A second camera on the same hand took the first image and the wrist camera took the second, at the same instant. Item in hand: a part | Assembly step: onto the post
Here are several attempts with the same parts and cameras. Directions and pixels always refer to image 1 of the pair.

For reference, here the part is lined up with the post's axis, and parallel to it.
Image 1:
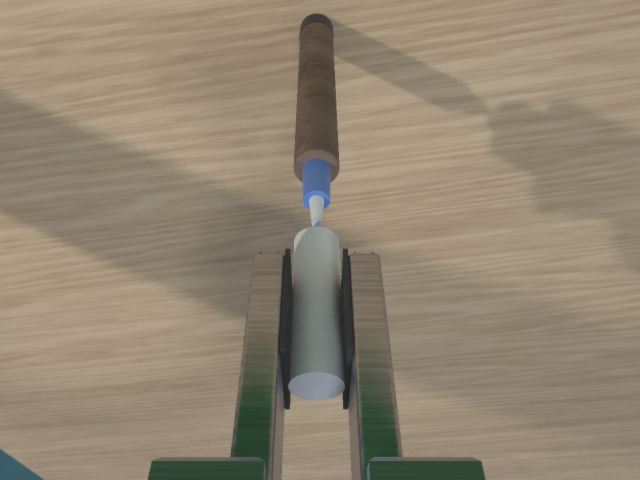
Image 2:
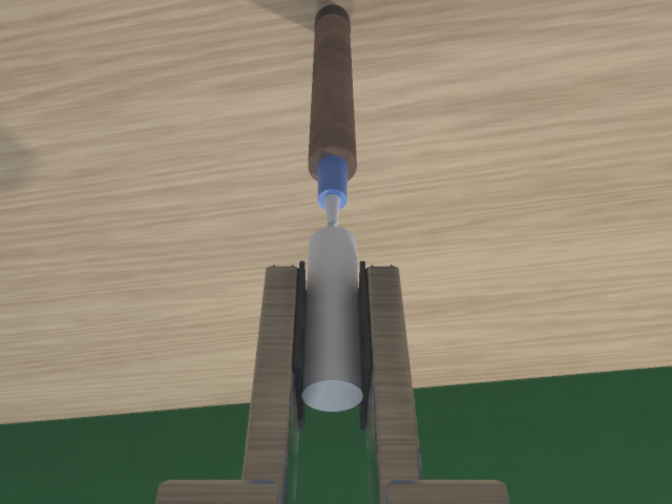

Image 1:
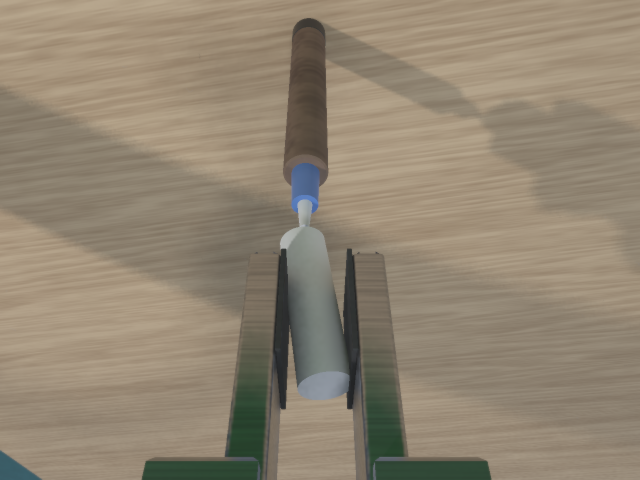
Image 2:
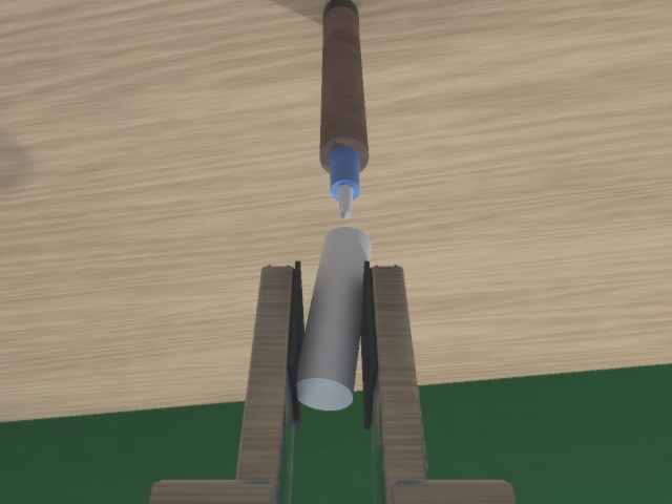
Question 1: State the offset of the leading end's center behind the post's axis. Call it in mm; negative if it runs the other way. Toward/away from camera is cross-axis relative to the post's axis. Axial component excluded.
-2.4
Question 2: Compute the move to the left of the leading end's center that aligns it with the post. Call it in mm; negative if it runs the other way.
-0.5
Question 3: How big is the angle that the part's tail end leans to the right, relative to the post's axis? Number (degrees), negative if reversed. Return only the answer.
+8
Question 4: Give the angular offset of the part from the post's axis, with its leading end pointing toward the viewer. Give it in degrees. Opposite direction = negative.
0
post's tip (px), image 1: (304, 227)
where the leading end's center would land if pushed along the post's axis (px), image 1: (302, 221)

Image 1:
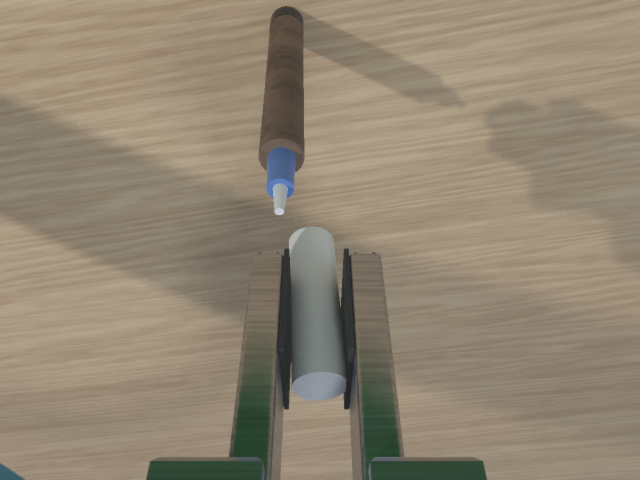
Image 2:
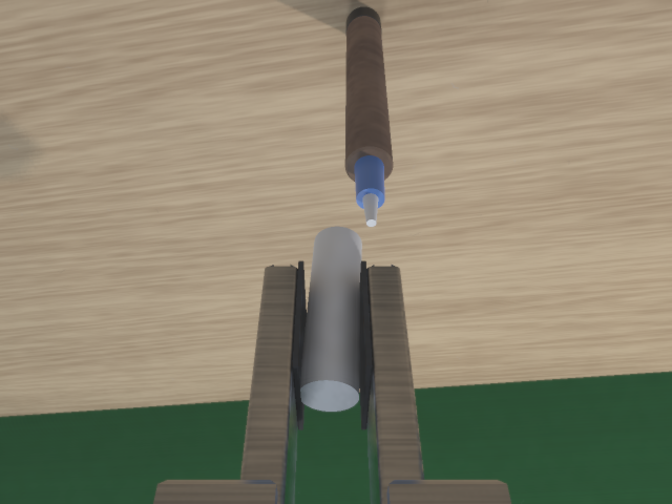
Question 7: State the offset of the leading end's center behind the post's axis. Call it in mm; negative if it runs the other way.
+1.7
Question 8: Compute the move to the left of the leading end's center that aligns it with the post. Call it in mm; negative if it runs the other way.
+8.4
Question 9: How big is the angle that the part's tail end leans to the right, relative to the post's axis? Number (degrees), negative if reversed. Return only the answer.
+2
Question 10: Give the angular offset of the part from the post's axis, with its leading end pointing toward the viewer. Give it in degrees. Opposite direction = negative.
0
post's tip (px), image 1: (279, 211)
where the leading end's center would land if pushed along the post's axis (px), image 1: (310, 216)

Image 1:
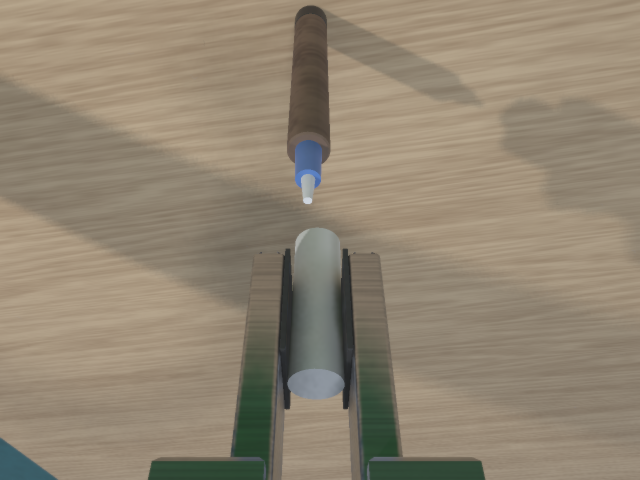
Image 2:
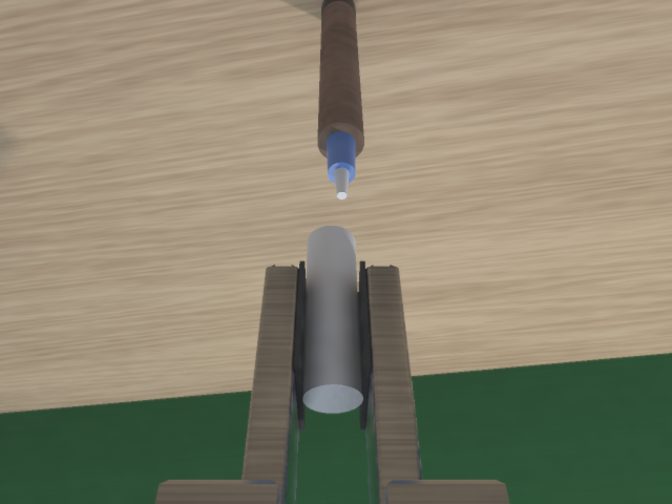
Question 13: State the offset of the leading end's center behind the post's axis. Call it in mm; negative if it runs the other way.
-0.2
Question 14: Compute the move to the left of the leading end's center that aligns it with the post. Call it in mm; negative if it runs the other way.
+2.8
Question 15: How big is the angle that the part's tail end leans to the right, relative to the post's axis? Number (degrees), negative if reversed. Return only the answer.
-1
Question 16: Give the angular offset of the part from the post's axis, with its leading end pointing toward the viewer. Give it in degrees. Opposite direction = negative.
-2
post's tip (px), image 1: (307, 200)
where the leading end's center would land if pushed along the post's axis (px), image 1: (317, 200)
